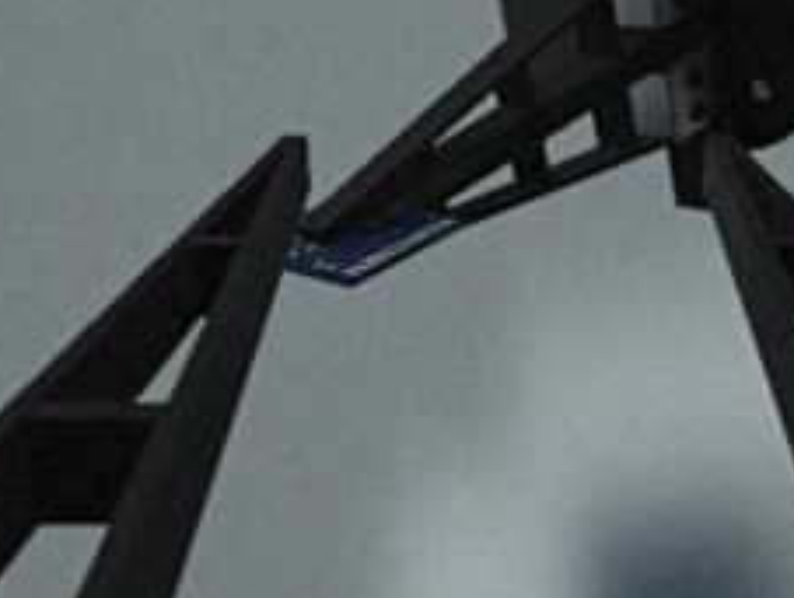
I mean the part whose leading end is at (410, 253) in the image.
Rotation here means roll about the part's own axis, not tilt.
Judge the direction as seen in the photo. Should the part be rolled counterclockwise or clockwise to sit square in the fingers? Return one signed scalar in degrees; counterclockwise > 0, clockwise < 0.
+5
